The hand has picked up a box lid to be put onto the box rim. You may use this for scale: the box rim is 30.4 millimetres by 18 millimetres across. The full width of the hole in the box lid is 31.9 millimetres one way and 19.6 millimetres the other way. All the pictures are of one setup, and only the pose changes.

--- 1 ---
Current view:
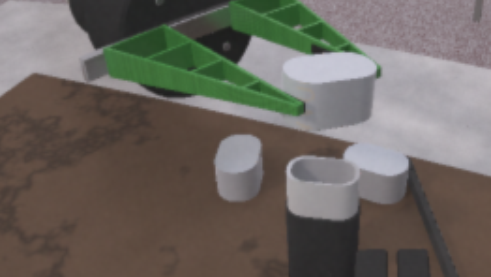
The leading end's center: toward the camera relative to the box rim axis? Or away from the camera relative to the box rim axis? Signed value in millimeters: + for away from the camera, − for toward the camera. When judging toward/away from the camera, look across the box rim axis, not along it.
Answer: 7.7
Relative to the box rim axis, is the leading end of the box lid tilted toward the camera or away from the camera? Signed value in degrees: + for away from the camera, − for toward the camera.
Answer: -2

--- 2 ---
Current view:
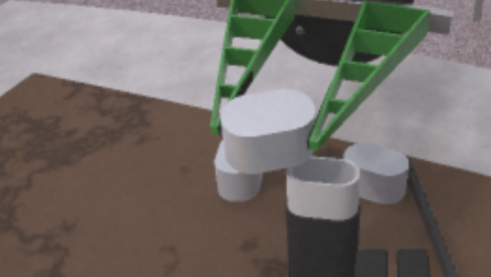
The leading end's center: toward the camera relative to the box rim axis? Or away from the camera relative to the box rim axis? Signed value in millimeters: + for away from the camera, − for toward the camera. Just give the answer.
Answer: 3.8
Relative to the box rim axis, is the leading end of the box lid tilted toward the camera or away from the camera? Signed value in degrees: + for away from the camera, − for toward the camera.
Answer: 10

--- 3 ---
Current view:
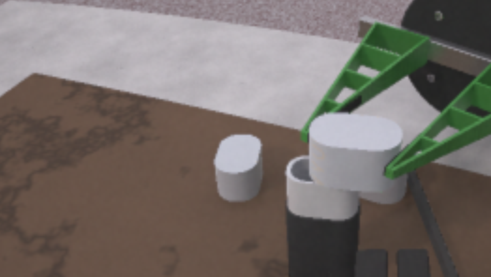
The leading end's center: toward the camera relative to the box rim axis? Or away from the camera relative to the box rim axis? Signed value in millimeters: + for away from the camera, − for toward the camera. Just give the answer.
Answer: -1.0
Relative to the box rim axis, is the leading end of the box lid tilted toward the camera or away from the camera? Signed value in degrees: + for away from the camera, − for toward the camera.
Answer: 0

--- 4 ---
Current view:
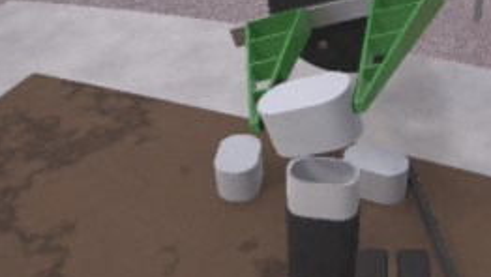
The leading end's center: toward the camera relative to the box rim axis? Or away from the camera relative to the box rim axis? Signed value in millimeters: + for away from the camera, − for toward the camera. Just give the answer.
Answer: -1.6
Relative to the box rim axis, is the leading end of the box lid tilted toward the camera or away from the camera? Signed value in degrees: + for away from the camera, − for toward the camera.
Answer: -2

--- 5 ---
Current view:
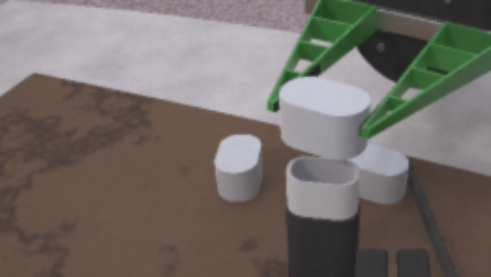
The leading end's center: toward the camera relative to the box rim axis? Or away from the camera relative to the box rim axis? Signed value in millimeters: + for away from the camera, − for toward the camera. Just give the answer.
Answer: 6.8
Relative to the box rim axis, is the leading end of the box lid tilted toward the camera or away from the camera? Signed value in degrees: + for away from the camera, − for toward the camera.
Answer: 0

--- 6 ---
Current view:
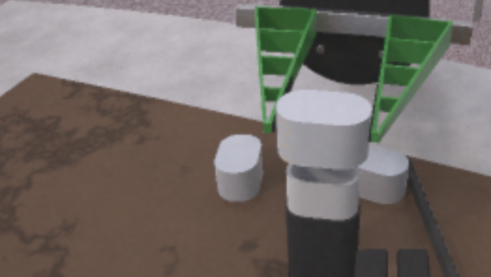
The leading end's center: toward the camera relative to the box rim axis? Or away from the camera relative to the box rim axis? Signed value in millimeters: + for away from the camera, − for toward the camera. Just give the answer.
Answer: 0.0
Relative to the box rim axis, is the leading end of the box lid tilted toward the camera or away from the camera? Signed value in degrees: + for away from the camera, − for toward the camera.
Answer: 0
